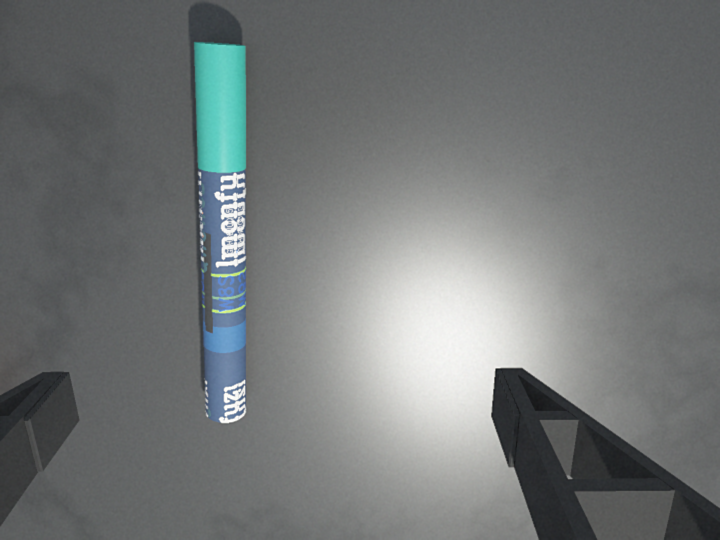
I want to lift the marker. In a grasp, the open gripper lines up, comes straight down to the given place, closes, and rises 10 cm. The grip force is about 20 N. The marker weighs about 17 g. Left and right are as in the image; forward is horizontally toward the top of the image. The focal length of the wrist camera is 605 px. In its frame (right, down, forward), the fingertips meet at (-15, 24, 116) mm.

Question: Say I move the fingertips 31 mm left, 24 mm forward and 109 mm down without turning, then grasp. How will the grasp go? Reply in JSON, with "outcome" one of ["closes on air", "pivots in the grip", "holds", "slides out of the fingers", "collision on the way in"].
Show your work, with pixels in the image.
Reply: Open fingertips: (109, 160) and (341, 158)
Their height above the table: 8 mm
Way in: clear.
The fingers overlap it by 8 mm from their tips.
Width at the pads: 16 mm
Once gripped, the pads press on it about 5° from head-on.
Weight: about 17 g
Center of mass: (223, 247), 31 mm horizontally from the middle of where it's gripped
The pads can hold that.
Answer: {"outcome": "holds"}

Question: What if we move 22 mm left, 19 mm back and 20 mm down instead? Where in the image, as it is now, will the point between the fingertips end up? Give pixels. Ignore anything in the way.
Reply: (204, 417)

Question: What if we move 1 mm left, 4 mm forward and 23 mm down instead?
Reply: (289, 321)

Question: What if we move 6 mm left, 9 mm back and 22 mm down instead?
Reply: (268, 373)
